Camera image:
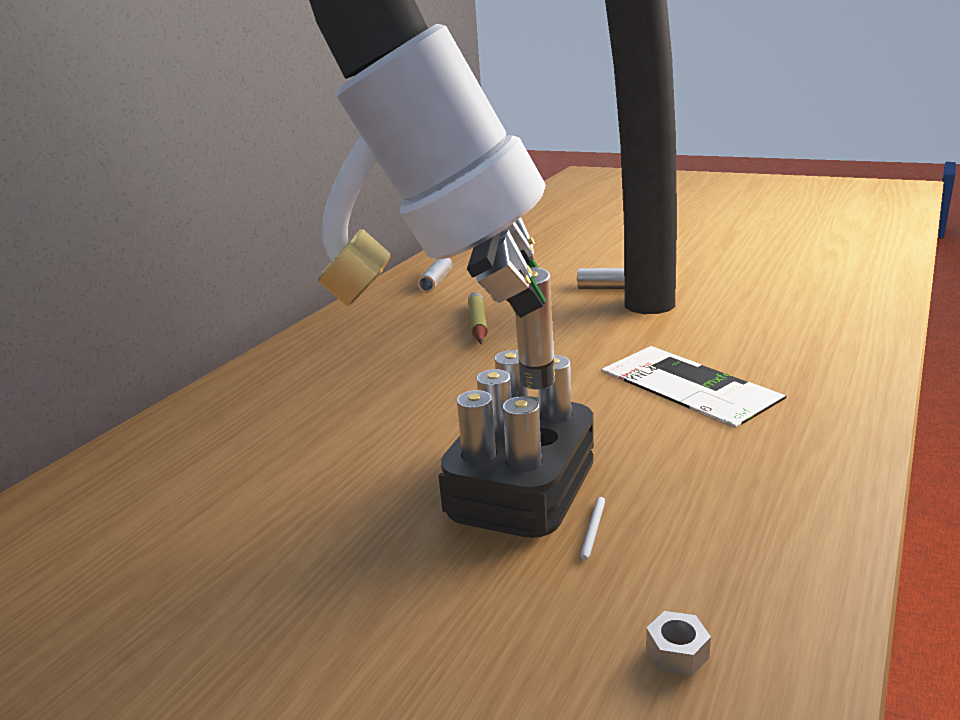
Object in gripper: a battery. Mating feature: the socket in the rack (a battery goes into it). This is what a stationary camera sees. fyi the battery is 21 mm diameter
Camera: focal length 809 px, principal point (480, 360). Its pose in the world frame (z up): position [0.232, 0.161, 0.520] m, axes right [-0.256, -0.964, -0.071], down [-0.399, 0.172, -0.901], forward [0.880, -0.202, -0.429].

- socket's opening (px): (540, 436)
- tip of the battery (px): (537, 380)
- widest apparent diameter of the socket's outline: 35 px
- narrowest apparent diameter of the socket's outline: 18 px
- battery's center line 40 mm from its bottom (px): (533, 322)
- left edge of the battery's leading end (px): (520, 381)
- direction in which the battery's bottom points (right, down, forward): [0.09, 0.84, 0.53]
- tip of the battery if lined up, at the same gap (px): (537, 377)
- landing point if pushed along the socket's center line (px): (540, 440)
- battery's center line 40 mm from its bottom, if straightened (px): (534, 318)
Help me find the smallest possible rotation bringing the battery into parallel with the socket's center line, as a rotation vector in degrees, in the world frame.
[3, 6, 0]
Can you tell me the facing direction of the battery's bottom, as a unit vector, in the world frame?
[0.11, -0.05, -0.99]
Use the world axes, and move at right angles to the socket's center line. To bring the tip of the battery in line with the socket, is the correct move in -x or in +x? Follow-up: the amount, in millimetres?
+x, 3.9 mm
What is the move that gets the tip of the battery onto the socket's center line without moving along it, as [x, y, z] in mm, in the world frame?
[3.9, -1.4, 0.0]
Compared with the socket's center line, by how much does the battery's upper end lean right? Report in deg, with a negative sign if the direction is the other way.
-1
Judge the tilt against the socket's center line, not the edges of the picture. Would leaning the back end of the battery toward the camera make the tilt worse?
Yes
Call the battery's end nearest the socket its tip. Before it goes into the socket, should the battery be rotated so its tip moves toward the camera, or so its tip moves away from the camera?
It should be rotated so its tip moves toward the camera.
